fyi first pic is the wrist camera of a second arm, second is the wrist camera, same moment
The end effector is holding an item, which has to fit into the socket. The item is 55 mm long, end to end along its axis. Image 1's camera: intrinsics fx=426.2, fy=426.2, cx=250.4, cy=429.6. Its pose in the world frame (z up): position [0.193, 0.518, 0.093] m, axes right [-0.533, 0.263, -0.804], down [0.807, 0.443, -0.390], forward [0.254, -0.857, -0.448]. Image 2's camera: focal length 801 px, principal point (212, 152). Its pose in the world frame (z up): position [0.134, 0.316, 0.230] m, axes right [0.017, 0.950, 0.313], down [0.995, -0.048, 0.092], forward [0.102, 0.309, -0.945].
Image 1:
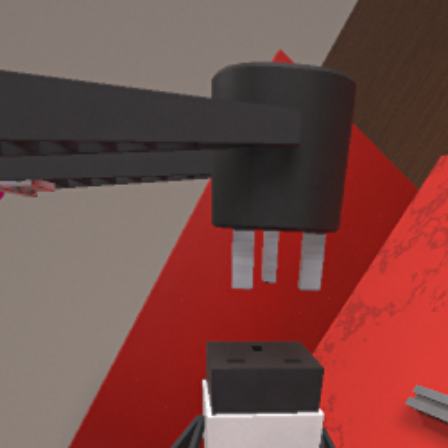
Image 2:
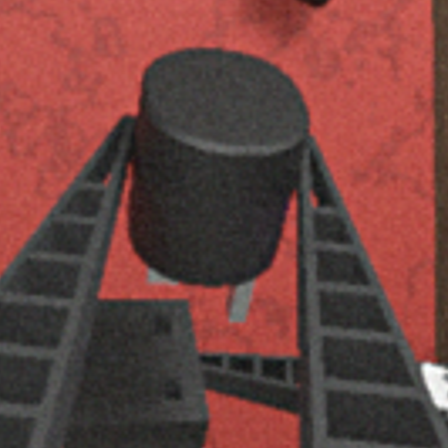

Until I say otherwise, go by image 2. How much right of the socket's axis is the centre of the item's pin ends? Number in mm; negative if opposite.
12.0
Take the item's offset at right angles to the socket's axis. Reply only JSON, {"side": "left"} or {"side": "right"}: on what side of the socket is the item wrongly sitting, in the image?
{"side": "right"}
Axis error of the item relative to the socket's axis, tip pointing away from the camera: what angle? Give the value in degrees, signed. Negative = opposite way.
0.0
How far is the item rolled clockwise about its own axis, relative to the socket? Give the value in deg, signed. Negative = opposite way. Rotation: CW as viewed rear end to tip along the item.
2.3
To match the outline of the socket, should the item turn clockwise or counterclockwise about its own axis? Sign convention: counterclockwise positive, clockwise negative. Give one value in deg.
2.3
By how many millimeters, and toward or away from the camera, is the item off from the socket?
2.8 mm away from the camera.
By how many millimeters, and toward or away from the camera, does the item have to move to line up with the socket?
2.8 mm toward the camera.
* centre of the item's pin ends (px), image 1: (271, 284)
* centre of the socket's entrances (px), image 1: (260, 353)
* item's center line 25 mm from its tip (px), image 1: (276, 202)
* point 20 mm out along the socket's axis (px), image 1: (263, 302)
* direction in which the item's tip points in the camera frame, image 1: [-0.04, 0.89, 0.45]
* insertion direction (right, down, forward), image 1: [-0.04, 0.89, 0.45]
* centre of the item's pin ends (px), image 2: (191, 280)
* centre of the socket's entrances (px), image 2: (132, 356)
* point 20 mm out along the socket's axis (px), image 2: (139, 303)
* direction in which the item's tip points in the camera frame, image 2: [-0.15, 0.81, 0.57]
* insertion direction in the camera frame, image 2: [-0.15, 0.81, 0.57]
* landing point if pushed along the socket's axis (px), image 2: (177, 354)
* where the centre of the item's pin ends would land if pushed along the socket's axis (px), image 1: (266, 363)
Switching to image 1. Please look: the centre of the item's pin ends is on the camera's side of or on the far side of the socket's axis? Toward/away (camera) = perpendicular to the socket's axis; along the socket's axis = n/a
camera's side
